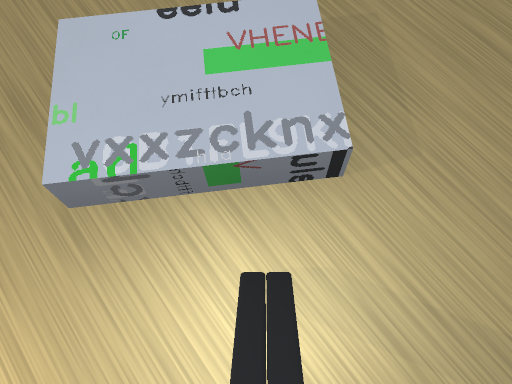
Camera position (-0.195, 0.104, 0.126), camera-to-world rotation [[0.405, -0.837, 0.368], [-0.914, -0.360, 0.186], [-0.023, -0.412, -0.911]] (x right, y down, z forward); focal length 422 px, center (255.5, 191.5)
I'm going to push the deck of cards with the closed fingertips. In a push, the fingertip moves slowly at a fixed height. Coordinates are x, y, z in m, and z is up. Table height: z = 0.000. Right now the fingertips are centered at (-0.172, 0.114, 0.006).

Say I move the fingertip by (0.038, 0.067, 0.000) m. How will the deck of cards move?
It slides, and turns clockwise by about 35° (seen from above).

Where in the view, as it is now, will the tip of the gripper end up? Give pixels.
(131, 108)

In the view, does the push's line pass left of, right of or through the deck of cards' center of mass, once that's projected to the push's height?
Left of it

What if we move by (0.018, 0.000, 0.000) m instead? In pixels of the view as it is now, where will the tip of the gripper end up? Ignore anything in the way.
(289, 230)

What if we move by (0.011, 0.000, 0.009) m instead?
(282, 240)
